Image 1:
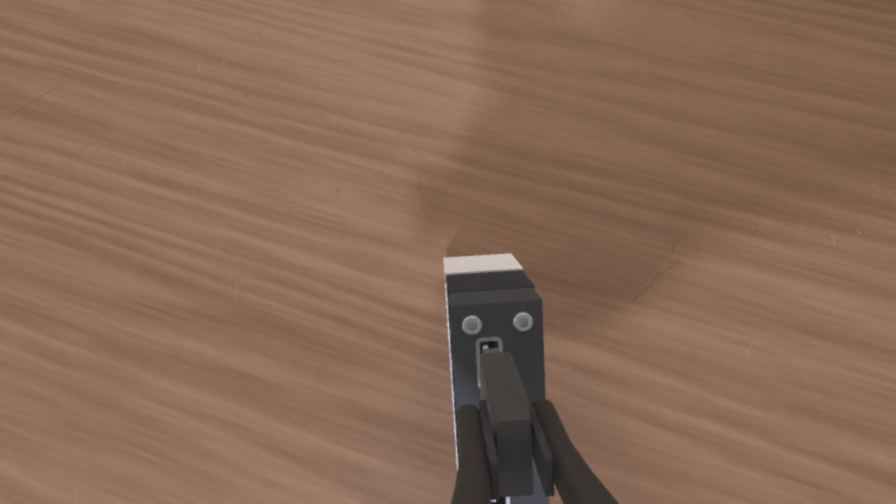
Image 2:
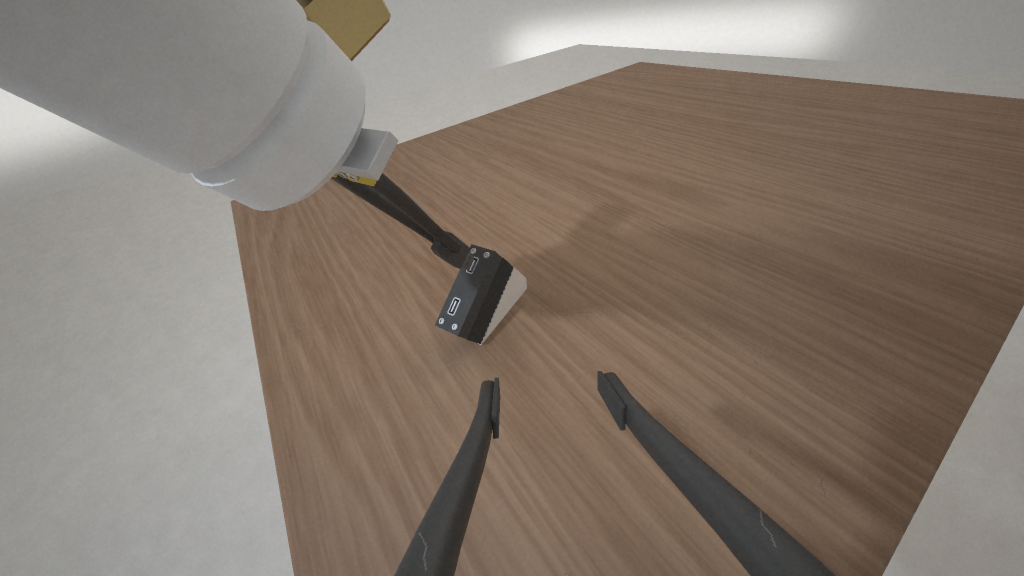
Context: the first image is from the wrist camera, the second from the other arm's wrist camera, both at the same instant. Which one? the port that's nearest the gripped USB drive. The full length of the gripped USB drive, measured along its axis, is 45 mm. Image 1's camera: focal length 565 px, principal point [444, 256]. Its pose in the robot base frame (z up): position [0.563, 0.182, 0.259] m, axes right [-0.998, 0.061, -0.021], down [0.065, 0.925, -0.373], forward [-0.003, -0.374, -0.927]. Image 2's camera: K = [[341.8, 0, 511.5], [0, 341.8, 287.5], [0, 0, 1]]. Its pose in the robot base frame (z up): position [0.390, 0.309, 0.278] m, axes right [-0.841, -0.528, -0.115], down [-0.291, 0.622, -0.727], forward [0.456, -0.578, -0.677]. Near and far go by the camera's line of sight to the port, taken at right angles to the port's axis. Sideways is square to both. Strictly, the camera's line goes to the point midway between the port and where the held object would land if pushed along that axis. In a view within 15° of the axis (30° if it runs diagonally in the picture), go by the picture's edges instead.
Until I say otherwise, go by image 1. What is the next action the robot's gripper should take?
It's lined up and straight, so slide it straight in.
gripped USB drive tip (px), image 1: [491, 369]
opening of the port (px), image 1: [489, 363]
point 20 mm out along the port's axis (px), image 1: [497, 393]
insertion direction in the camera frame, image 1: [-0.01, -0.17, 0.99]
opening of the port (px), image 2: [472, 265]
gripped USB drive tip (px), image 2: [469, 262]
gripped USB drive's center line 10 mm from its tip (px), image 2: [463, 258]
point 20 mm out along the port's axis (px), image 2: [460, 256]
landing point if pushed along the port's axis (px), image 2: [472, 265]
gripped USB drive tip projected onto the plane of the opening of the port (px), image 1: [489, 363]
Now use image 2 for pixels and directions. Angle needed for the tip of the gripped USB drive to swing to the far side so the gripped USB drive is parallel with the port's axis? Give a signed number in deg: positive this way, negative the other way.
0
